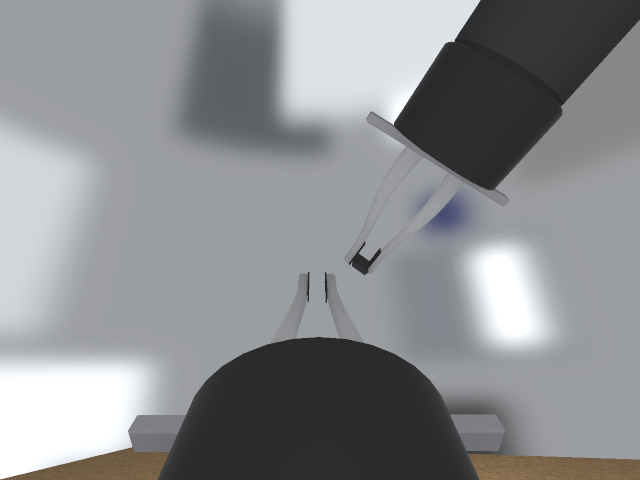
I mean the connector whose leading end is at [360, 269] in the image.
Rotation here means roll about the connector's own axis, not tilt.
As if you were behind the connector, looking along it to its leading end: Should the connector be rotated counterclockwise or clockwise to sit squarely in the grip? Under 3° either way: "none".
Clockwise

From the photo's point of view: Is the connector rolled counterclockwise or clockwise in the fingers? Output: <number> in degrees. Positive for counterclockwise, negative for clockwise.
-8

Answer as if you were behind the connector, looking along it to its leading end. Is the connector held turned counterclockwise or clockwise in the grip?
Counterclockwise

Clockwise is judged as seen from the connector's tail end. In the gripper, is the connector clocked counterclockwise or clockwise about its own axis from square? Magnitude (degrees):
8° counterclockwise
